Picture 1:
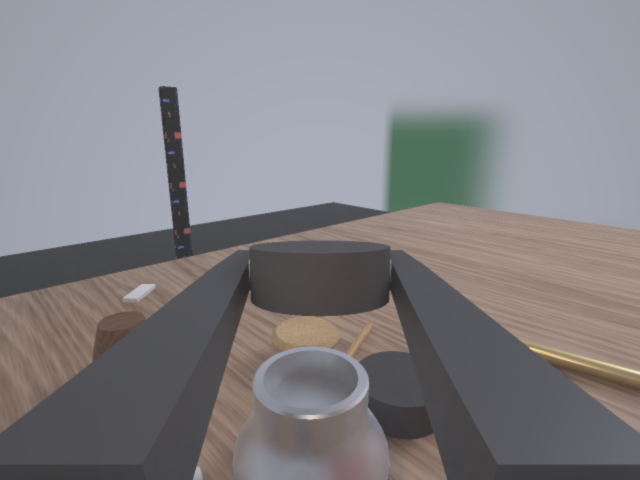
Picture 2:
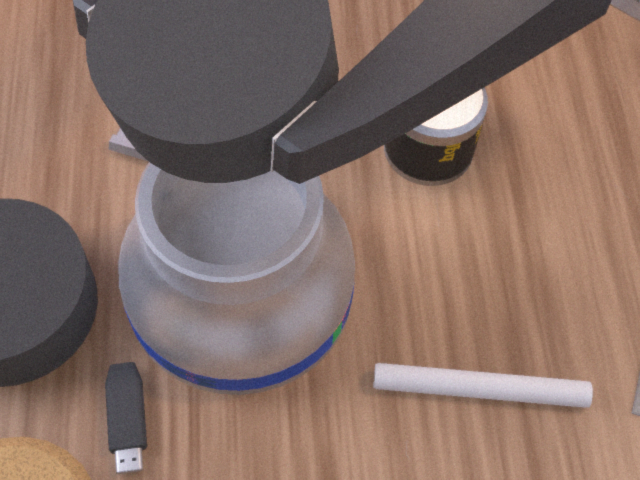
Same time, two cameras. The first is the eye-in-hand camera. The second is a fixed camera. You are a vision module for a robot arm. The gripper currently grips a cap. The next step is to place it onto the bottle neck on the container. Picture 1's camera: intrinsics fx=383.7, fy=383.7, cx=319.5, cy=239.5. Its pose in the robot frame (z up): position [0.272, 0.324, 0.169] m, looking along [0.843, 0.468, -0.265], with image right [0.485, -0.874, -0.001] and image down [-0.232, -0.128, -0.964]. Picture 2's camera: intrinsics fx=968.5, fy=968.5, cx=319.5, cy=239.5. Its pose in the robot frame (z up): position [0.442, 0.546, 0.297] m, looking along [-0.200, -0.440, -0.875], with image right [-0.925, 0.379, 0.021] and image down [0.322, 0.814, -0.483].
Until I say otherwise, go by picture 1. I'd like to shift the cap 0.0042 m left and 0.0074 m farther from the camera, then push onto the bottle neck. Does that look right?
Not yet. Swing the cap's tail end 11° closer to the camera, pivoting on its leading end. Then make that move, and slide it straight on.
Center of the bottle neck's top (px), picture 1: (310, 376)
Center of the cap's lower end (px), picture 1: (320, 297)
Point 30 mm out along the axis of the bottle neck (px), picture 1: (310, 317)
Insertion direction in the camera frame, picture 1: [0.00, 0.96, 0.26]
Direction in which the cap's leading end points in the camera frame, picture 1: [0.00, 1.00, 0.08]
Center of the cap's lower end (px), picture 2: (225, 78)
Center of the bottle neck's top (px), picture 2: (229, 196)
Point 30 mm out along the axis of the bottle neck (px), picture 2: (222, 136)
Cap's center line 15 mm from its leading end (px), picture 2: (213, 47)
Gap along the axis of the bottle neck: 0.0430 m
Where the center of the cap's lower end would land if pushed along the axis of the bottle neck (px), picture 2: (234, 171)
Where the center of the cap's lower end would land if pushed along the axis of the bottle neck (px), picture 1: (320, 385)
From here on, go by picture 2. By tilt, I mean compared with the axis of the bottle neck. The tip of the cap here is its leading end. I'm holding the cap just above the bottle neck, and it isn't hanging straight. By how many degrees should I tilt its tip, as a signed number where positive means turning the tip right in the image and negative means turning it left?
-8°
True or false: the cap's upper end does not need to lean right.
false
